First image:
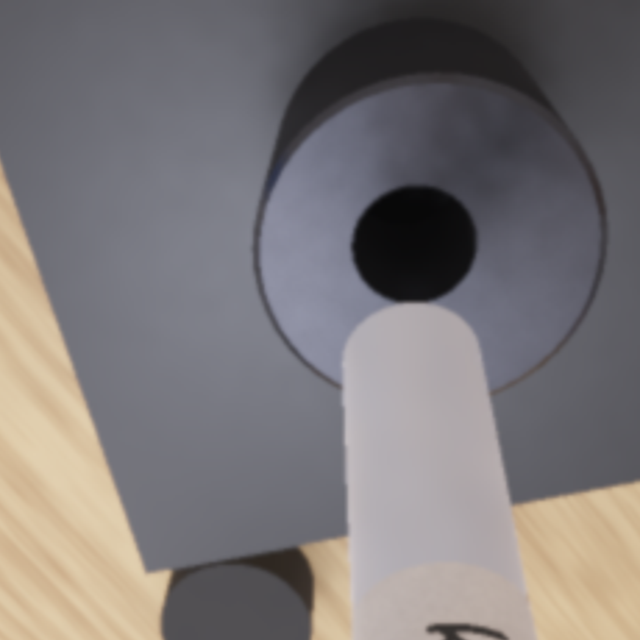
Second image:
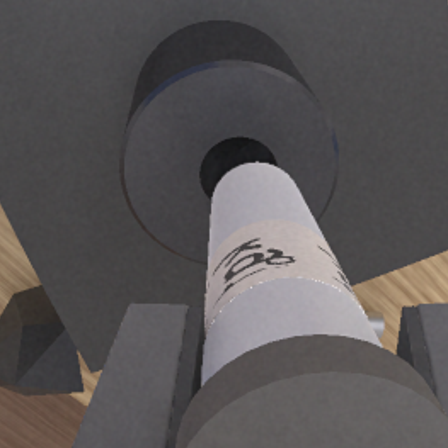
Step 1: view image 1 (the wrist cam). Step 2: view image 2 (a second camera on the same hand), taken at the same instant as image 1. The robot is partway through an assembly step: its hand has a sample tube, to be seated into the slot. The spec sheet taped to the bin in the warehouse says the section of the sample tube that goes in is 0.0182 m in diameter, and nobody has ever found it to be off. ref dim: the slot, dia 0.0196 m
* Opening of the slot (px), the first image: (413, 245)
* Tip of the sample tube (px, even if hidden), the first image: (410, 356)
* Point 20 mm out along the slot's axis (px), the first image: (419, 287)
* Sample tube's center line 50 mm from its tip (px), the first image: (441, 624)
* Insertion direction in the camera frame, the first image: [0.14, -0.43, 0.89]
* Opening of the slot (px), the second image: (239, 174)
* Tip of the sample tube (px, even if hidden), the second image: (256, 205)
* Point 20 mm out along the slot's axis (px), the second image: (245, 206)
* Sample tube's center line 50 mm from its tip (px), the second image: (273, 283)
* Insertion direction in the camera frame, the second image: [-0.13, -0.33, 0.93]
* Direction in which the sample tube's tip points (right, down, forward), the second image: [-0.08, -0.15, 0.99]
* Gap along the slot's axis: 33 mm
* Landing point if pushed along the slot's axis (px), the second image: (243, 152)
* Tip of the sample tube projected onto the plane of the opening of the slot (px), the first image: (402, 279)
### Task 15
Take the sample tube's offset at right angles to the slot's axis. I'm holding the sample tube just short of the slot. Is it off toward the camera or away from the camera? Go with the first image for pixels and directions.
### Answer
It's off away from the camera.
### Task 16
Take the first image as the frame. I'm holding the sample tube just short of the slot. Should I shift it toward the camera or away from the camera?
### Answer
I should shift it toward the camera.
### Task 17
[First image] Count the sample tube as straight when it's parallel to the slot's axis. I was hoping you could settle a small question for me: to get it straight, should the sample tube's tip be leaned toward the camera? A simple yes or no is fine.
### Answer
No
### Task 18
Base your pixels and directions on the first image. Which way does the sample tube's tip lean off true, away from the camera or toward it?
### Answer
Toward
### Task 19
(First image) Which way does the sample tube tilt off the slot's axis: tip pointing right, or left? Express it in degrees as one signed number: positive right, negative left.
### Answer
0
